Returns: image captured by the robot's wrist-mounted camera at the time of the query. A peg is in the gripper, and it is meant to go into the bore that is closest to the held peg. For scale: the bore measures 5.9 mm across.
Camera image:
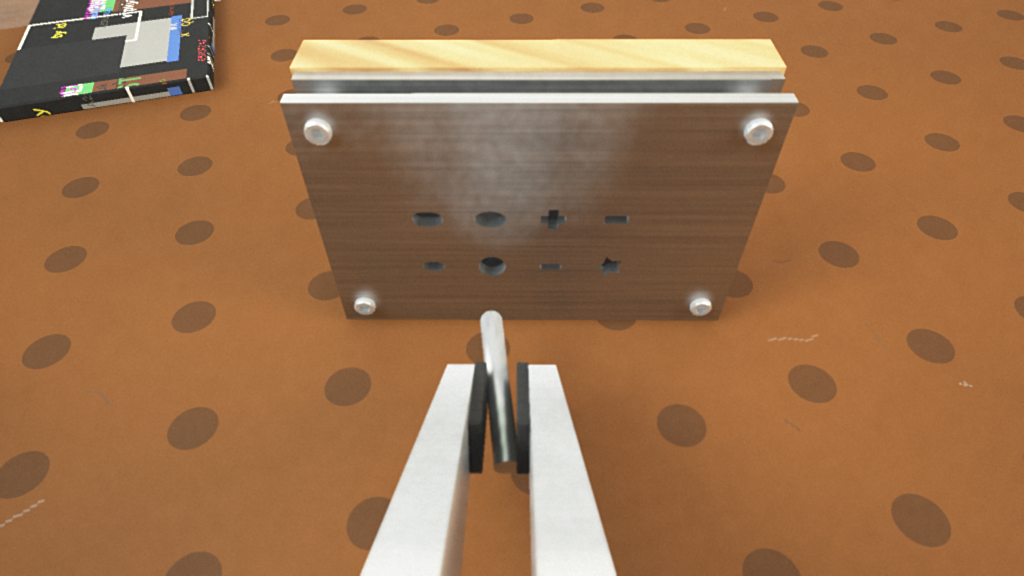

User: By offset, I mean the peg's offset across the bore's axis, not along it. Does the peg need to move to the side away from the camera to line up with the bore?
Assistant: No
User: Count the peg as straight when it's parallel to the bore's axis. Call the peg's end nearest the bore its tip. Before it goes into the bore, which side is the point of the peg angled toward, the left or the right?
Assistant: It's angled toward the left.
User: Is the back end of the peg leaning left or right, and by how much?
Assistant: Right, 6°
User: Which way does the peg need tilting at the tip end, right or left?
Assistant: Right
